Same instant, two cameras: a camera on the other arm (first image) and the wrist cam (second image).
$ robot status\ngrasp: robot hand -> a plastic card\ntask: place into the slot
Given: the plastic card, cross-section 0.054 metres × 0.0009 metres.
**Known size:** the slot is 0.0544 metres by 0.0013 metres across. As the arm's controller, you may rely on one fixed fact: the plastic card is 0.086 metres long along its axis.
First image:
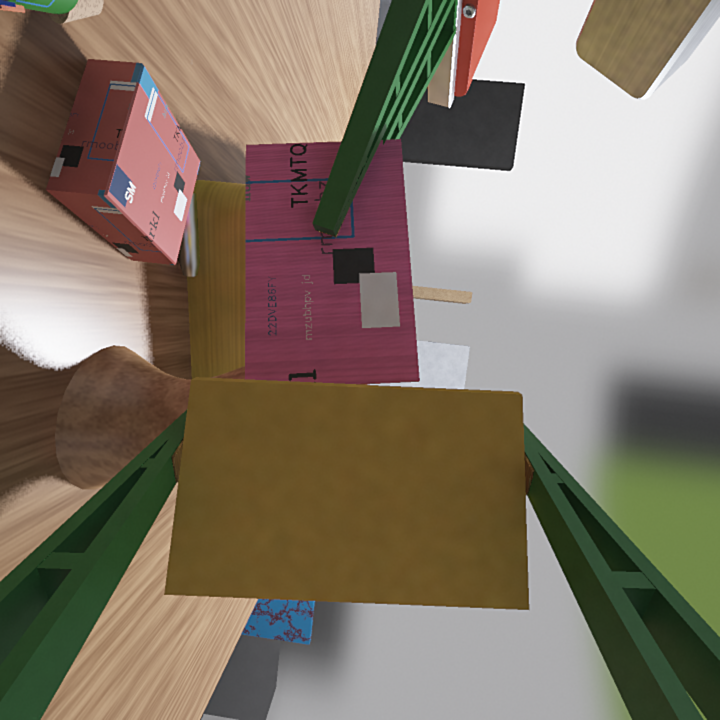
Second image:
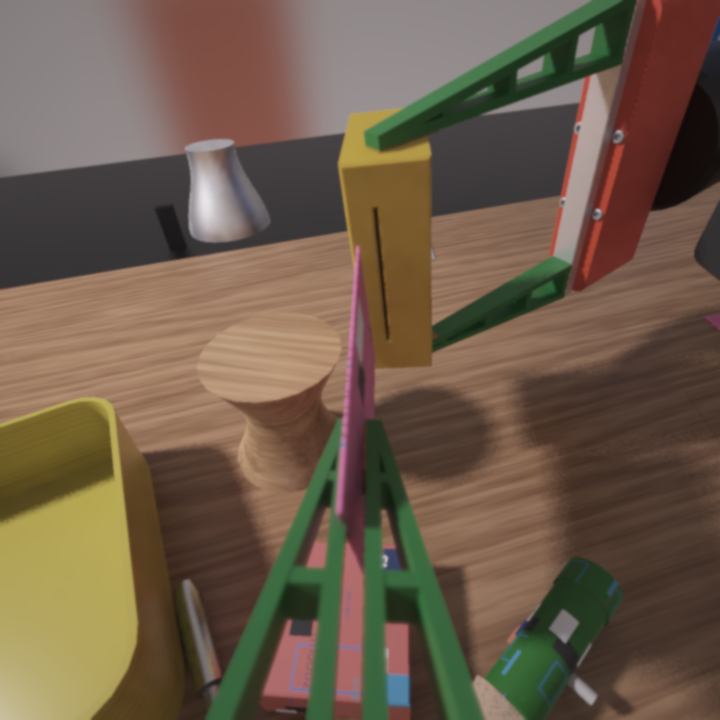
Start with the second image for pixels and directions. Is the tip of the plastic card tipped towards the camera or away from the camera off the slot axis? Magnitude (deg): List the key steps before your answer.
Tip at (367, 308)
50 mm back along its center line: (362, 426)
If it were straight, that would be at (359, 417)
The difference has a component of 10.1 px away from the camera
At about 2.17 px/mm, that's 10.1 / 2.17 = 4.7 mm
Its back end leans asin(4.7 / 50) = 5° that way, so its tip points towards the camera
Answer: towards, 5°

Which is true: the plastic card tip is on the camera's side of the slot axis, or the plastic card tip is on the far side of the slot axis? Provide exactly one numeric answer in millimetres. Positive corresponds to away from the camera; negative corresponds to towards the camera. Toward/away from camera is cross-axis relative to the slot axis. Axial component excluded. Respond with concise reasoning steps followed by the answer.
The second image: tip at (367, 308), slot at (382, 282)
The first image: tip at (333, 385), slot at (361, 393)
Let g be the gap along the axis, d the offset away from the second image's camera, and s the offset to the right in the second image
s ≈ -5.0 mm
In the second image it looks 9.4 mm out along the axis: 0.56 g + 0.83 d + 0.02 s = 9.4
In the first image it looks 1.8 mm out along the axis: 0.99 g - 0.02 d + 0.13 s = 1.8
Solving: g = 2.7 mm, d = 9.6 mm
Answer: 9.6

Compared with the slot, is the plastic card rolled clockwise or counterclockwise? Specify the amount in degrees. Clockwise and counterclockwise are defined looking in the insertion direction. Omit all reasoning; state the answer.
0°

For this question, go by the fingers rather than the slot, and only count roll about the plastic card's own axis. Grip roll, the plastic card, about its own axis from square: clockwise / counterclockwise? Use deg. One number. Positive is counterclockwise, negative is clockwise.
8
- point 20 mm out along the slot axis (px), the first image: (364, 327)
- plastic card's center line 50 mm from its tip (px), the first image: (327, 237)
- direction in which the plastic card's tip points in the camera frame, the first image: [0.05, 0.98, -0.20]
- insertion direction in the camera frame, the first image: [-0.04, 0.98, -0.20]
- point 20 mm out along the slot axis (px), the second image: (381, 318)
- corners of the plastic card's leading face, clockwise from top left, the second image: (356, 249), (359, 249), (375, 355), (372, 355)
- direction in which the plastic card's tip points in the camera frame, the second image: [0.03, -0.76, 0.64]
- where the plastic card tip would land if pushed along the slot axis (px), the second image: (367, 304)
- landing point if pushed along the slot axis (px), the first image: (332, 394)

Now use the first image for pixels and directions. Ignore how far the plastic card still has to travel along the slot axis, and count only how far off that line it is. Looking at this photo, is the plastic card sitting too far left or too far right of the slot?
It's sitting too far left.
